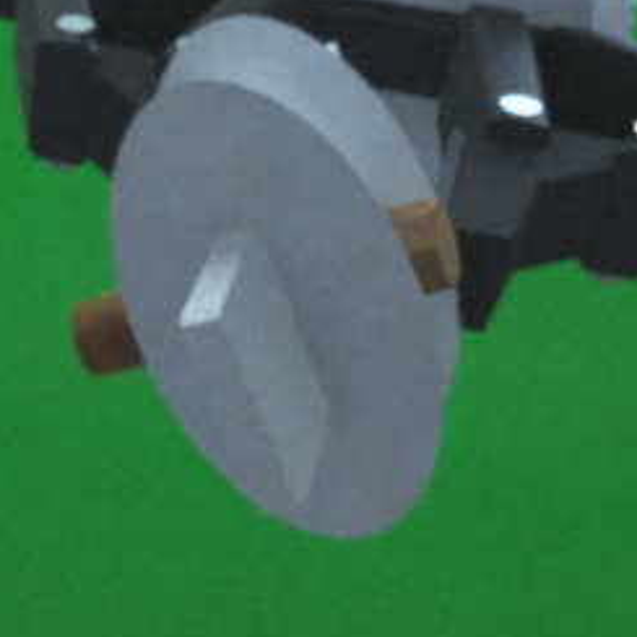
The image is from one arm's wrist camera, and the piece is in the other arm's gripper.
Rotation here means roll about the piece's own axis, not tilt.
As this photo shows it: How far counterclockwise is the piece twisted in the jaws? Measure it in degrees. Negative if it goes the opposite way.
30

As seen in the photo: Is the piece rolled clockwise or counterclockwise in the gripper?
counterclockwise

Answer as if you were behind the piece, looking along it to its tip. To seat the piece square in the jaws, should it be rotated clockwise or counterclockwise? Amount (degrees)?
counterclockwise, 30°
